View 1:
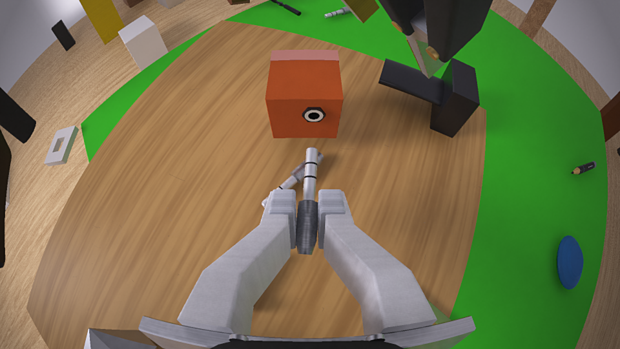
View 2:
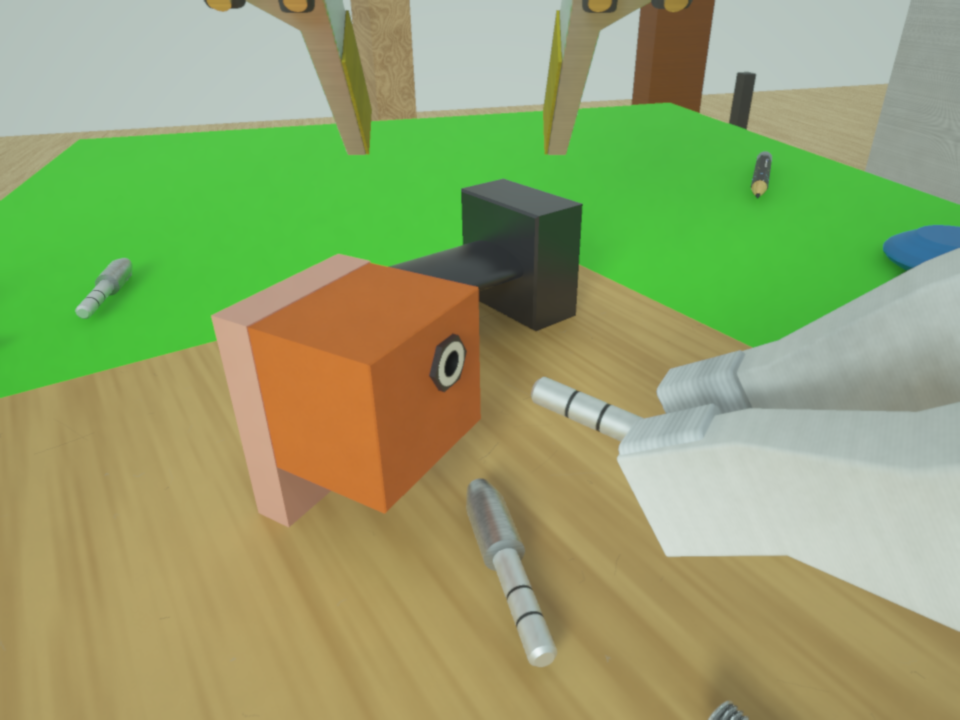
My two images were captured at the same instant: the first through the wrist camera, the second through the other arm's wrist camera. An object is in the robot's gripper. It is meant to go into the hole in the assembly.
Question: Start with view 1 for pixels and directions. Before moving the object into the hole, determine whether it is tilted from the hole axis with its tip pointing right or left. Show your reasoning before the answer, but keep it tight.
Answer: Tip at (312, 148)
50 mm back along its center line: (305, 242)
If it were straight, that would be at (313, 242)
The difference has a component of 7.7 px left
At about 2.1 px/mm, that's 7.7 / 2.1 = 3.7 mm
Its back end leans asin(3.7 / 50) = 4° that way, so its tip points right
=> Right
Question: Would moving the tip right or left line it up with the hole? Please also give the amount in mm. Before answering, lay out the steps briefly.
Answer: Tip at (312, 148), hole at (313, 115)
Gap along the axis ≈ 23.4 mm
Pushed straight in, it lands at (311, 115)
Its miss has a component of 2.0 px left
Scale that way ≈ 1.69 px/mm
Offset = 2.0 / 1.69 = 1.2 mm
=> 1.2 mm right
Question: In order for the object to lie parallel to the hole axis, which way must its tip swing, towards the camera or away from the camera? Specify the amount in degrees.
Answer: 5° away
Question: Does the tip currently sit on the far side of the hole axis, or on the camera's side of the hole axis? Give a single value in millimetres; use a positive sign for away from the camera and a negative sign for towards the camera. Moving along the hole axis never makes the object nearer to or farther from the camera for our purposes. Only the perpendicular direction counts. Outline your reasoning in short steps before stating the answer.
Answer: View 1: tip at (312, 148), hole at (313, 115)
View 2: tip at (536, 388), hole at (451, 363)
Let g be the gap along the axis, d the offset away from view 1's camera, and s the offset to the right in view 1
s ≈ -1.2 mm
In view 1 it looks 17.7 mm out along the axis: 0.78 g + 0.62 d = 17.7
In view 2 it looks 0.0 mm across the axis (down is positive): 0.8 d - 0.6 s = 0.0
Solving: g = 23.4 mm, d = -0.9 mm
=> -0.9
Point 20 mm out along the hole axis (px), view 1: (314, 144)
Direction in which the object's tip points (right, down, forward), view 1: [0.07, -0.94, 0.33]
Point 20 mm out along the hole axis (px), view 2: (525, 385)
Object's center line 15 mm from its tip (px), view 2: (596, 414)
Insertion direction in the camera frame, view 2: [-0.86, -0.24, 0.45]
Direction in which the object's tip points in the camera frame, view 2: [-0.82, -0.35, 0.45]
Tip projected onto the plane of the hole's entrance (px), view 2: (448, 362)
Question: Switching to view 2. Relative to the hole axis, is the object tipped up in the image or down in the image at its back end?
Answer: Down
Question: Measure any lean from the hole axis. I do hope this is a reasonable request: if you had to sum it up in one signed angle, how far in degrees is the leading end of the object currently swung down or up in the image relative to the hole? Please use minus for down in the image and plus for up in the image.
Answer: +7°
